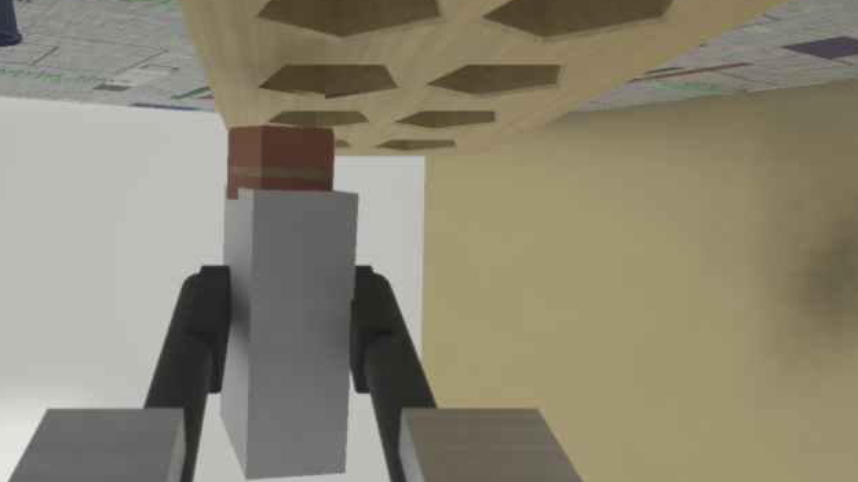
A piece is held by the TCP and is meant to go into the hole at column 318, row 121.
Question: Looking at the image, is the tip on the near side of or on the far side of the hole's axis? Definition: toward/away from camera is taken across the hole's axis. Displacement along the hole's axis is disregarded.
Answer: Near side
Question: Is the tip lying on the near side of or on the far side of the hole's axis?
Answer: Near side
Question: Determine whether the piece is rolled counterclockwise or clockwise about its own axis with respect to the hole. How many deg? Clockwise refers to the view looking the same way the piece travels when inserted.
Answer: 13 deg clockwise
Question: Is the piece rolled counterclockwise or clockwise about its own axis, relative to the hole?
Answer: Clockwise
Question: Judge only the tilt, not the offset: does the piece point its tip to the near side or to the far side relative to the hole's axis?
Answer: Near side
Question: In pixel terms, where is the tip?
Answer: [286, 128]
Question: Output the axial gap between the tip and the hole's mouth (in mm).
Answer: 8.5
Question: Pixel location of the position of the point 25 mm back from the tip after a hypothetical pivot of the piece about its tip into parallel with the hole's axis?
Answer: [286, 234]
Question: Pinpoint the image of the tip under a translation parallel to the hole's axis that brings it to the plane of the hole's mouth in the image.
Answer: [286, 93]
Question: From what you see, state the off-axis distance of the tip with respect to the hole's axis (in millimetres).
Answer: 35.8
